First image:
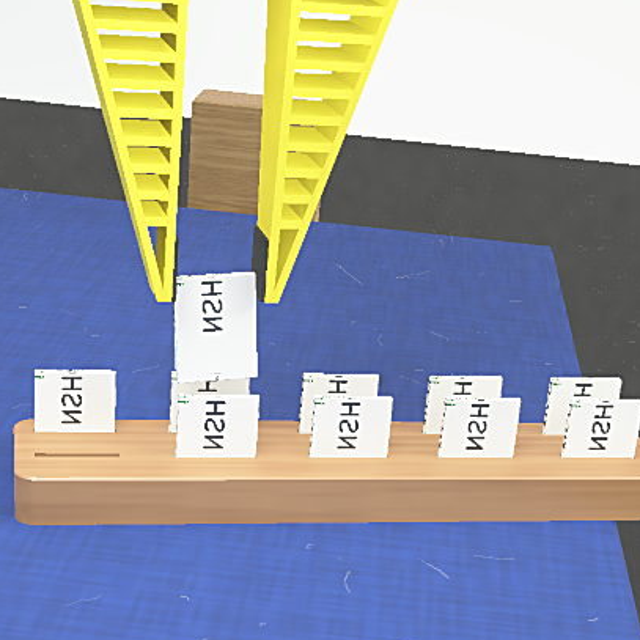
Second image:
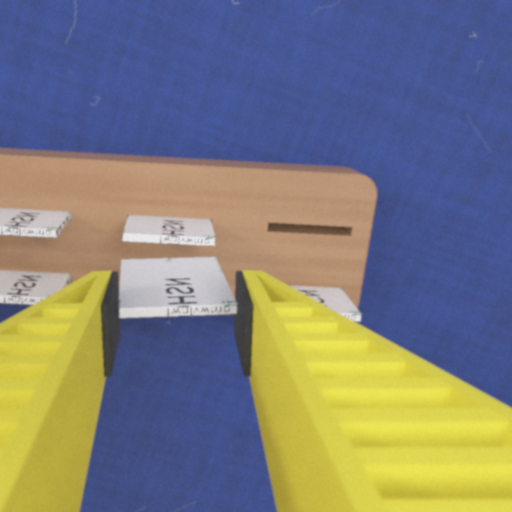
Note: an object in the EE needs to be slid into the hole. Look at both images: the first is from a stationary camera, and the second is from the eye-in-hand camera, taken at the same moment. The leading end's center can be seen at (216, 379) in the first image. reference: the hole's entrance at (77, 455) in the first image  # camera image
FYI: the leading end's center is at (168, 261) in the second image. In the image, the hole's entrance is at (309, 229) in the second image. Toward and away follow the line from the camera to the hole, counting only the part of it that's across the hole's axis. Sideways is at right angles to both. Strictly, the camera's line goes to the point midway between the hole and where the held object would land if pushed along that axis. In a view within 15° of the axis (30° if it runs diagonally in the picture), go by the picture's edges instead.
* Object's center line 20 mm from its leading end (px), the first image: (215, 315)
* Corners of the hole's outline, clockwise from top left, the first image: (34, 453), (119, 453), (120, 457), (34, 457)
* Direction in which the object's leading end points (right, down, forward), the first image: [-0.02, 0.89, 0.45]
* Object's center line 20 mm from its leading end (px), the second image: (174, 290)
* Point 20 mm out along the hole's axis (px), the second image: (327, 249)
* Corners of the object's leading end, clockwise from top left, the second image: (121, 259), (215, 256), (215, 264), (121, 267)
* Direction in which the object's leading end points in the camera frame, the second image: [-0.07, -0.31, 0.95]
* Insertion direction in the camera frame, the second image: [0.01, -0.31, 0.95]
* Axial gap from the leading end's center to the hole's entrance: 0.0226 m
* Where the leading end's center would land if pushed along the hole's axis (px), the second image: (169, 238)
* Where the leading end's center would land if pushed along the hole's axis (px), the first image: (212, 449)

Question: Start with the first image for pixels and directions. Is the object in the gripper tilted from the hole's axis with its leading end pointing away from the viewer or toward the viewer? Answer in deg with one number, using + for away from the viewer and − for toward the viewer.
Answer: +0.5

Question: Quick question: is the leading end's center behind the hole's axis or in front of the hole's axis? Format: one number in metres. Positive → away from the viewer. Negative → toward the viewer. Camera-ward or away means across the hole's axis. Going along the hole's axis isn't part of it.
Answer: +0.0089

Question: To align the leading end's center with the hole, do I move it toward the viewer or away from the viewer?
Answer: Toward

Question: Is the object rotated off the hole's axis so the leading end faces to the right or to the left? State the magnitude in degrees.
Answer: 4.2° right

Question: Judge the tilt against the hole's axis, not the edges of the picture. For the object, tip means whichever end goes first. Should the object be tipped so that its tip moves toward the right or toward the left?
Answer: Its tip should move toward the left.

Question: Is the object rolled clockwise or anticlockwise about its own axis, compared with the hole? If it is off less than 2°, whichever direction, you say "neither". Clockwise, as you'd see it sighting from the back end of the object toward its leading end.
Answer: Anticlockwise

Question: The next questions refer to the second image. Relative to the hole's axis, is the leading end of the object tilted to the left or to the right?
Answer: Left

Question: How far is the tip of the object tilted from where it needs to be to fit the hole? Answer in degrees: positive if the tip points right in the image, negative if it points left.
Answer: -3.9°
